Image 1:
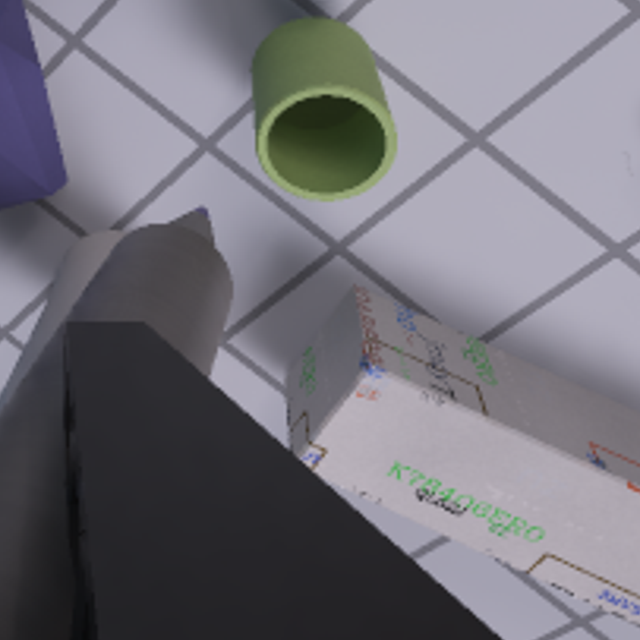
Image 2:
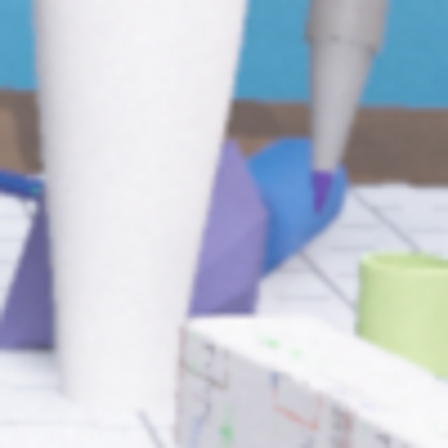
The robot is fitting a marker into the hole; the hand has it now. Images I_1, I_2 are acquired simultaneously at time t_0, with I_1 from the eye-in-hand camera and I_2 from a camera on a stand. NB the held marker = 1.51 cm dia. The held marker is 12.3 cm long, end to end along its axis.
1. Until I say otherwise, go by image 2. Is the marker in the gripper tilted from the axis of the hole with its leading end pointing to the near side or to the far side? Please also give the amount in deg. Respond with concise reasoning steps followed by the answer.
If it were straight, the marker would be seen about 80° from end-on
It's seen about 96° from end-on
Its back end leans 96 - 80 = 16° to the far side, so its leading end points to the near side
Answer: Near side, 16°

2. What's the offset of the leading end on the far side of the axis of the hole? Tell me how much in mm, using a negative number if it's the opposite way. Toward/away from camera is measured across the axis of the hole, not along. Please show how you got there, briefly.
Image 2: leading end at [317, 213], hole at [410, 260]
Image 1: leading end at [202, 211], hole at [325, 145]
Let g be the gap along the axis, d the offset away from image 2's camera, and s the offset to the right in image 2
s ≈ -18.4 mm
In image 2 it looks 7.8 mm out along the axis: 0.98 g + 0.18 d = 7.8
In image 1 it looks 7.3 mm out along the axis: 0.47 g - 0.8 d - 0.38 s = 7.3
Solving: g = 7.2 mm, d = 3.9 mm
Answer: 3.9

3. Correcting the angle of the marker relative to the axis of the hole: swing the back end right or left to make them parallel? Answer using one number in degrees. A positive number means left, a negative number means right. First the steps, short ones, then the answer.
Leading end at [317, 213]
30 mm back along its center line: [339, 61]
If it were straight, that would be at [328, 59]
The difference has a component of 10.8 px right
At about 5.23 px/mm, that's 10.8 / 5.23 = 2.1 mm
Its back end leans asin(2.1 / 30) = 4° that way, so its leading end points left
Answer: 4
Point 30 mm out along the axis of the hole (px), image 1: [346, 259]
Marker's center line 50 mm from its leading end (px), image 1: [141, 337]
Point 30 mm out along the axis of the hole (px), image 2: [422, 106]
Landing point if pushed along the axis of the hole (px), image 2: [314, 250]
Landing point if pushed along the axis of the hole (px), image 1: [203, 186]

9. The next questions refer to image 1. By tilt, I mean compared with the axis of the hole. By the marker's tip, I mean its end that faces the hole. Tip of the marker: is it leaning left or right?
Right.

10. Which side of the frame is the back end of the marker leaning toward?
Left
